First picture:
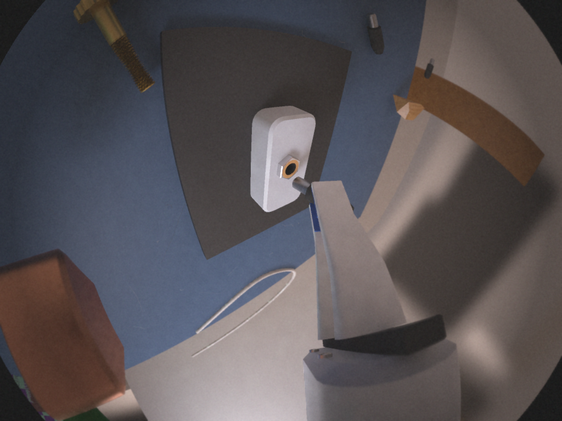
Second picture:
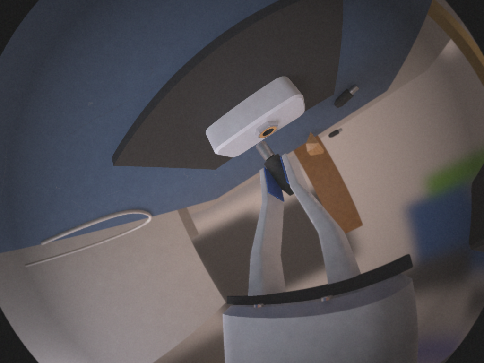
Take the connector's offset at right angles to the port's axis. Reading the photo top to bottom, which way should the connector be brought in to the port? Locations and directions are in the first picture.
Toward the top
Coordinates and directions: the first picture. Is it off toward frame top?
No
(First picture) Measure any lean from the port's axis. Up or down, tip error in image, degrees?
Down 8°
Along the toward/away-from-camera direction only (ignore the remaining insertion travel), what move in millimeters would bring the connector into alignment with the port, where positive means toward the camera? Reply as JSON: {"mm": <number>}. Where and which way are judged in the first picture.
{"mm": 9.6}
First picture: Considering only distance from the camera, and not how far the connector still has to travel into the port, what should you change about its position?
Move it closer to the camera
